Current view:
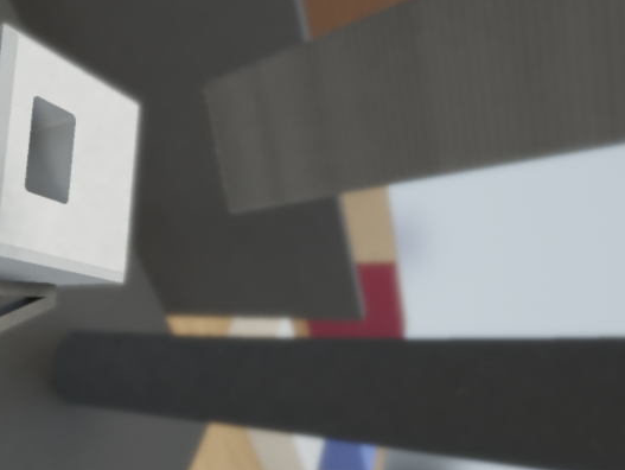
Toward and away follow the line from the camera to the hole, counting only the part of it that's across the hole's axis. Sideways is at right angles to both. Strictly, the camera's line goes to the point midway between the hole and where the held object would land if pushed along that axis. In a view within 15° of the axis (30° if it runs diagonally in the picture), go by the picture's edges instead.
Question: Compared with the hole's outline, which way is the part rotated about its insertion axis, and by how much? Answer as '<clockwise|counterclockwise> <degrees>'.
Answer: counterclockwise 24
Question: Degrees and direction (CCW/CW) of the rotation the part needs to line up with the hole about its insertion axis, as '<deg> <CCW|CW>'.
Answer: 24 CW
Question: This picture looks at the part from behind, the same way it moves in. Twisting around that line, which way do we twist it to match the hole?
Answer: Clockwise.
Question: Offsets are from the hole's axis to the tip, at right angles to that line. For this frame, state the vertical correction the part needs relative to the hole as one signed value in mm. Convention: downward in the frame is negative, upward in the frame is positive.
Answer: +4.0 mm
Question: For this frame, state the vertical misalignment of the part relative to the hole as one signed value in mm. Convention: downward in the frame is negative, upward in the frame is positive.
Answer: -4.0 mm
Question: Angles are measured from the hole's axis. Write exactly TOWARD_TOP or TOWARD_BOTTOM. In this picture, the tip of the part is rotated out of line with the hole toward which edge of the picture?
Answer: TOWARD_BOTTOM
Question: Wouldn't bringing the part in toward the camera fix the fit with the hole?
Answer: No
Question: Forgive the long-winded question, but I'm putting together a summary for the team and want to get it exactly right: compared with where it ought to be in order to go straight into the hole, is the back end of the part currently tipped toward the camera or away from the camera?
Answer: Toward
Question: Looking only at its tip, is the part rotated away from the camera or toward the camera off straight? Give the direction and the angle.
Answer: Away from the camera, 8°
